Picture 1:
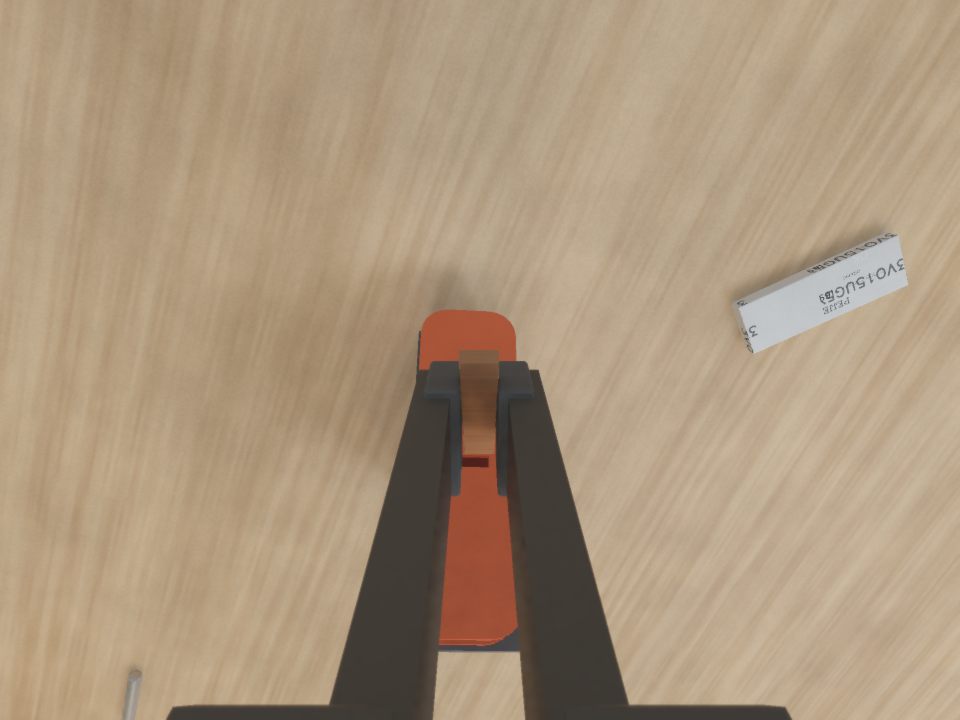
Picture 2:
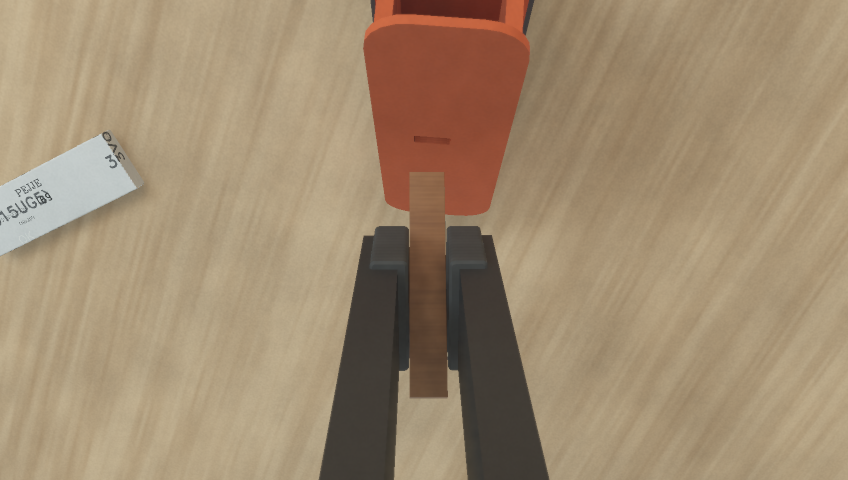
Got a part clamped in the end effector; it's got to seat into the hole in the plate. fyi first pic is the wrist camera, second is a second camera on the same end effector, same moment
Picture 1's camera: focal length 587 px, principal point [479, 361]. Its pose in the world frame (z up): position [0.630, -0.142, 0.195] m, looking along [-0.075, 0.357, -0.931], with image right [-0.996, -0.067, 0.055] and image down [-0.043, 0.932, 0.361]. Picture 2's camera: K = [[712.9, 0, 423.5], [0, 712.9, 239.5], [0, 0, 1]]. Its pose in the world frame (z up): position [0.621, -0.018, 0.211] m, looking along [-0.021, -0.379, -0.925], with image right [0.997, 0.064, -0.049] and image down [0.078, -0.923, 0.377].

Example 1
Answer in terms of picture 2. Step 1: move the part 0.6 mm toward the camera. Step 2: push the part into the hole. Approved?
Not yet. Tilt the part's rear end 5° left, pivoting on its tip. Then make that move, and push it straight in.
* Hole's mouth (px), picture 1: [474, 461]
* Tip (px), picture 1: [479, 448]
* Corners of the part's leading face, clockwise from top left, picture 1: [464, 442], [493, 442], [493, 453], [464, 453]
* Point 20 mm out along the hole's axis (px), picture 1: [481, 432]
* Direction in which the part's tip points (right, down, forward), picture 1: [0.00, 0.49, 0.87]
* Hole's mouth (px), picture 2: [432, 140]
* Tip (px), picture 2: [427, 174]
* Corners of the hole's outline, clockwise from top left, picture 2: [414, 135], [450, 138], [449, 144], [414, 142]
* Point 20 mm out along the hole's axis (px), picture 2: [424, 224]
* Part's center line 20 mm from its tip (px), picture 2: [427, 261]
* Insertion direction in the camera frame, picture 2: [0.08, -0.95, 0.29]
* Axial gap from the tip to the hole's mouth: 8.1 mm
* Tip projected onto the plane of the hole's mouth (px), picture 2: [429, 141]
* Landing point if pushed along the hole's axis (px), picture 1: [476, 459]
